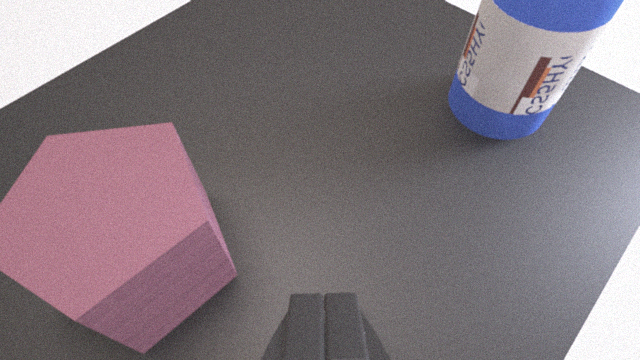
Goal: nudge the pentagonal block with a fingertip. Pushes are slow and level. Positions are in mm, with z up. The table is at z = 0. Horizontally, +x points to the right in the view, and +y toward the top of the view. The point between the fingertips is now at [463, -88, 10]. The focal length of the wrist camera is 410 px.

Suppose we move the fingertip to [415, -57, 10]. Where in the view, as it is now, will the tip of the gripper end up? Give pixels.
[181, 214]

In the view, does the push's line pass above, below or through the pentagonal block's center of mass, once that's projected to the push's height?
Above it

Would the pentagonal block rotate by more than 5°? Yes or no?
Yes

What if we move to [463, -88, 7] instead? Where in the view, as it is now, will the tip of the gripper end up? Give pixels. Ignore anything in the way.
[323, 308]

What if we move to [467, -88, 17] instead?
[339, 298]

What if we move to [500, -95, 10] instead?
[456, 331]
